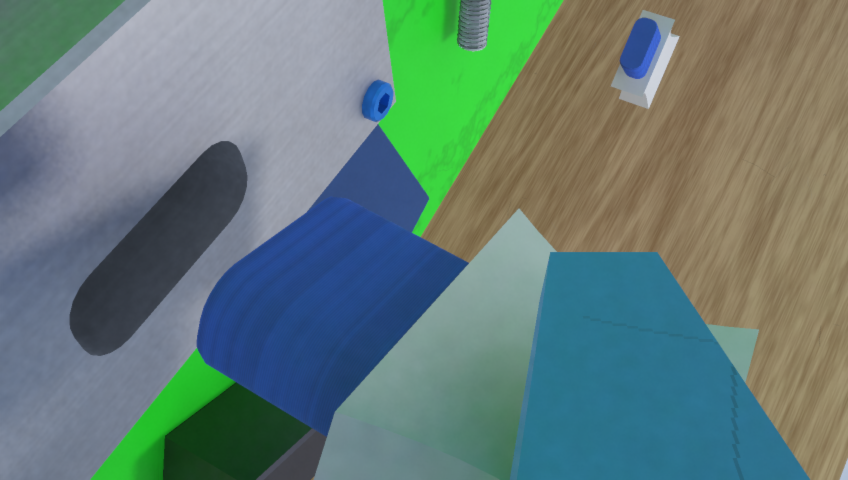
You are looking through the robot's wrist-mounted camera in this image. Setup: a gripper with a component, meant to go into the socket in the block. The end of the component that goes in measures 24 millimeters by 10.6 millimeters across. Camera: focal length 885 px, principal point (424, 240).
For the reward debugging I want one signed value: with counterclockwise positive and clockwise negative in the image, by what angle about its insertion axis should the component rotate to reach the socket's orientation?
27°
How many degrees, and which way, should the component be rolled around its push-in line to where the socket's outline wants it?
27° counterclockwise.
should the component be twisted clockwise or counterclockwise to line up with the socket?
counterclockwise
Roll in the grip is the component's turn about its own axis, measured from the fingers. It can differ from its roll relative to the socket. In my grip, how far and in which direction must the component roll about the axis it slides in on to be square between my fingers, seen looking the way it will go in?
27° counterclockwise
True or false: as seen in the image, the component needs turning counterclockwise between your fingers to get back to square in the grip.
True
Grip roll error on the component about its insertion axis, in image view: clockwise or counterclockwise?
clockwise
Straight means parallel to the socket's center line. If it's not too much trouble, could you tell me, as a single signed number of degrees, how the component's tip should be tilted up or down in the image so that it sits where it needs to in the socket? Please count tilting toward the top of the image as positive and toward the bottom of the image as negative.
-3°
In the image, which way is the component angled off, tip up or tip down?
Tip up
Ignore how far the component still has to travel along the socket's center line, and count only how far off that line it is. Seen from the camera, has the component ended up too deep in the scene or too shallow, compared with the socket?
Too deep
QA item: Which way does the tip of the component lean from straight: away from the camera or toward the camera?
The tip leans 7° toward the camera.
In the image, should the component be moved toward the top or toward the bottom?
Bottom
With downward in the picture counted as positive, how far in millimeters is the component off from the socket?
-2.4 mm
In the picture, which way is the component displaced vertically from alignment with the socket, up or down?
Up
